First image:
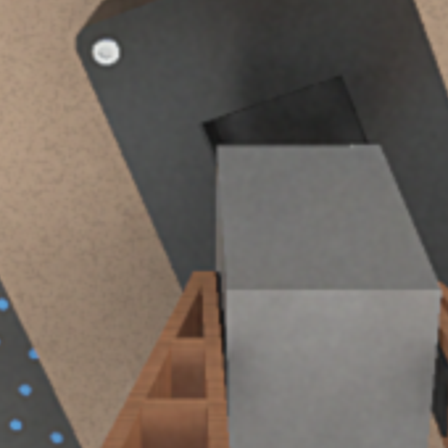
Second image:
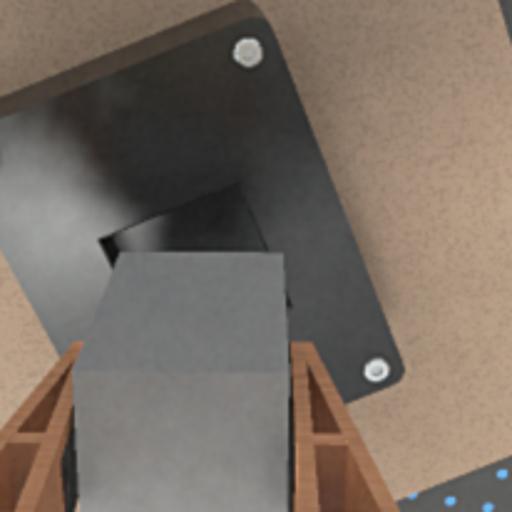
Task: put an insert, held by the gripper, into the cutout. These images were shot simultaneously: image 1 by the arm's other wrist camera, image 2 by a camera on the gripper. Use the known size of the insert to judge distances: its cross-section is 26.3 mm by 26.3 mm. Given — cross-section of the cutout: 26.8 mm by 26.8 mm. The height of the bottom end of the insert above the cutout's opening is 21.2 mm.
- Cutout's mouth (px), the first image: (295, 166)
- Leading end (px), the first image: (295, 218)
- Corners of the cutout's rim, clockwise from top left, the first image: (201, 125), (339, 78), (389, 207), (254, 250)
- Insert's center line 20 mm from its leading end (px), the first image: (309, 284)
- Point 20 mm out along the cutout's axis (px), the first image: (295, 215)
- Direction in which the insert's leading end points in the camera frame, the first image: [0.00, -0.31, 0.95]
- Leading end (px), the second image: (202, 326)
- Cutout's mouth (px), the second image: (197, 274)
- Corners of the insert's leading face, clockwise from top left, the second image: (120, 251), (282, 253), (280, 397), (126, 396)
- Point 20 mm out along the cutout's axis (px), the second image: (202, 322)
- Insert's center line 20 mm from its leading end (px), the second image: (194, 383)
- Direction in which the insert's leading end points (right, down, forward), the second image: [-0.01, -0.30, 0.95]
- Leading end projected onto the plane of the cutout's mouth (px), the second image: (197, 274)
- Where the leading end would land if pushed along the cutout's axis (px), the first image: (296, 166)
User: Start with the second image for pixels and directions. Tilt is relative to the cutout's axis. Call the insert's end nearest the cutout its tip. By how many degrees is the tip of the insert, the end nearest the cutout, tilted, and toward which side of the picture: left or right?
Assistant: 6° to the right
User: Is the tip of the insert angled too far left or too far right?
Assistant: Too far right
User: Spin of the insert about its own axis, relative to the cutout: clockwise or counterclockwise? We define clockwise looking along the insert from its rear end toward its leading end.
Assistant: Clockwise
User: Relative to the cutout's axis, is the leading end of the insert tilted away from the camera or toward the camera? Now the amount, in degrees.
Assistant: 3 degrees away
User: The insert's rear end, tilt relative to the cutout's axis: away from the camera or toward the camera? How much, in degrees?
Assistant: 3 degrees toward
